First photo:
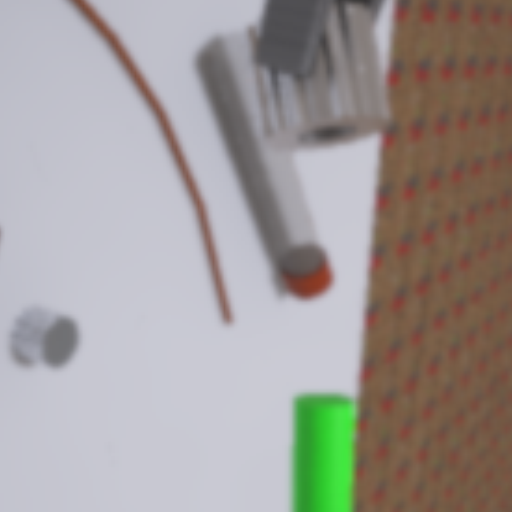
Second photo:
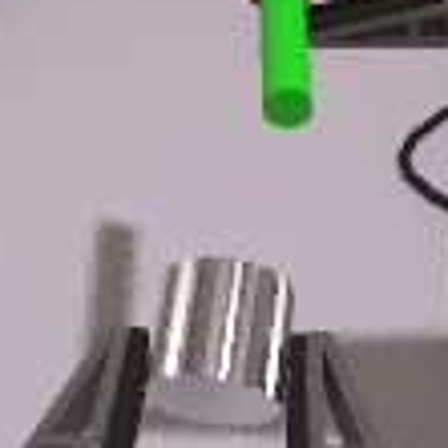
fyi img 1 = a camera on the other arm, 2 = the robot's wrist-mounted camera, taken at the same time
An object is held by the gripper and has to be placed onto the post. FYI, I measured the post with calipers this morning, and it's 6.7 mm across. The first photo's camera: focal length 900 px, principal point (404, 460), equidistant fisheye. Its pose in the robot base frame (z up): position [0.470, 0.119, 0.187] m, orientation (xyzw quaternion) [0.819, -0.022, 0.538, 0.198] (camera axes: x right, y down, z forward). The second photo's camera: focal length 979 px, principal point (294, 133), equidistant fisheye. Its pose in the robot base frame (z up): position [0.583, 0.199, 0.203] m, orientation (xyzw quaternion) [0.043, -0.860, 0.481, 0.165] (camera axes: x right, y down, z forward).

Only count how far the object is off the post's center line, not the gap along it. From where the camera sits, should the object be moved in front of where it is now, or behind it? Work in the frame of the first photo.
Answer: in front
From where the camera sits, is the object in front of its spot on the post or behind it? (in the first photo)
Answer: behind
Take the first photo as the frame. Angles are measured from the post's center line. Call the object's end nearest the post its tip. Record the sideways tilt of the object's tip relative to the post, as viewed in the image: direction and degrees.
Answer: Right, 12°
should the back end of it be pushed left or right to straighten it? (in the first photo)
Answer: right
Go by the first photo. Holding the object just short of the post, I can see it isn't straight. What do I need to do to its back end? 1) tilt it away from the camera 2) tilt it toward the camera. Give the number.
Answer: 2
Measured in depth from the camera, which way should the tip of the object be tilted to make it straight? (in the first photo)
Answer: Away from the camera
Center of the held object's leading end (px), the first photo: (326, 134)
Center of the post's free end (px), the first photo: (323, 399)
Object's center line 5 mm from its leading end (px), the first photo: (318, 92)
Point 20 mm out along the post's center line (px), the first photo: (330, 214)
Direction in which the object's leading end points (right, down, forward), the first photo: [0.17, 0.98, 0.14]
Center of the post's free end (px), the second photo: (287, 108)
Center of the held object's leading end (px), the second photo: (228, 289)
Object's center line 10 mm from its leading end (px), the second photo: (215, 372)
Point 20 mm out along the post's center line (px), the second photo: (293, 216)
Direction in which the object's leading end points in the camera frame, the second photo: [0.10, -0.80, 0.59]
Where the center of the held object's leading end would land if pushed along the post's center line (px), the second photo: (230, 123)
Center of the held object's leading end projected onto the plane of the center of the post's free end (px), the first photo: (316, 383)
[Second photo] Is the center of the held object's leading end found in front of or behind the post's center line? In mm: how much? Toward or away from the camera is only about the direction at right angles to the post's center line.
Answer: 2 mm behind
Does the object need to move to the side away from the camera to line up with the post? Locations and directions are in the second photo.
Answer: No
